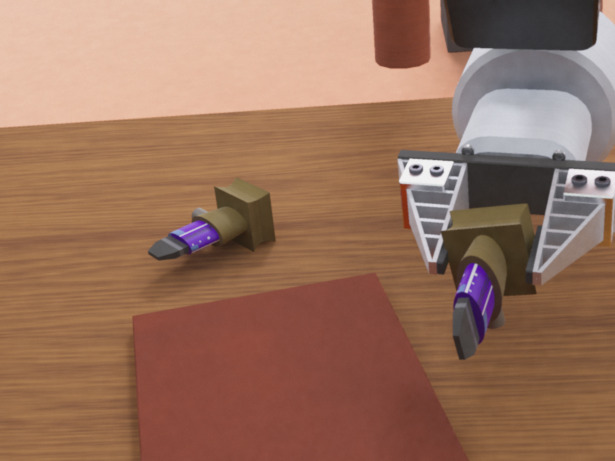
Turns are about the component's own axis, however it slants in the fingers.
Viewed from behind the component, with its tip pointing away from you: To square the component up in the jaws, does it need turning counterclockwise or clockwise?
counterclockwise
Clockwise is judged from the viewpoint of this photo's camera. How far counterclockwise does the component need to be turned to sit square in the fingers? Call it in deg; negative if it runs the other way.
-11
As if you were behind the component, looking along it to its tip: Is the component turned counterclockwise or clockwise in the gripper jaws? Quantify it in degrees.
11° clockwise
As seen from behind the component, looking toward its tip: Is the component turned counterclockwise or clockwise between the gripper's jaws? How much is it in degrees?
11° clockwise
